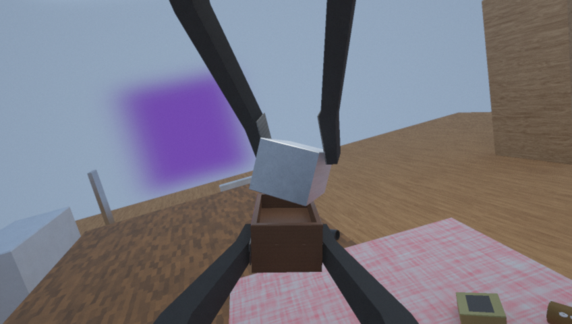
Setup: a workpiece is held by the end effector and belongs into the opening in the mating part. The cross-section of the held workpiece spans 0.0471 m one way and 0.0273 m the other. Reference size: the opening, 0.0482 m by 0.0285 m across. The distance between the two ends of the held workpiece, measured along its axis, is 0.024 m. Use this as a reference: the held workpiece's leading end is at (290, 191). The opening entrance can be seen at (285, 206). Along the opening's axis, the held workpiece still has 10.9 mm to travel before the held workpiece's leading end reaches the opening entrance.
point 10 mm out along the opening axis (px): (285, 188)
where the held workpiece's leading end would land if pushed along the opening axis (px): (290, 211)
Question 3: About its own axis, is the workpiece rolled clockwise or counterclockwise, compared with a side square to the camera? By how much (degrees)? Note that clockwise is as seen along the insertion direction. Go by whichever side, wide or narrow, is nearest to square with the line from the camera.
13° clockwise
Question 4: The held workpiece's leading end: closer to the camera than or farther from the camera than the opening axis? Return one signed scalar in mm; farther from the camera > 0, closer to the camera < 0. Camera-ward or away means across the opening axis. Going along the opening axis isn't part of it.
-8.7
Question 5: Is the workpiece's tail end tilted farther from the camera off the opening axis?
yes
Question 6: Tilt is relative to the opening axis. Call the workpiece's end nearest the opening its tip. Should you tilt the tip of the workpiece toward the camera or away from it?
away
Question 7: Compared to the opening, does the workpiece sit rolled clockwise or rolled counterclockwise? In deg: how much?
19° clockwise
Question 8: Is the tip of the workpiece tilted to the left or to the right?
The tip is tilted to the left.
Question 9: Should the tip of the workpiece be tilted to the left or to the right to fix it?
The tip should be tilted to the right.
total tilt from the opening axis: 14°
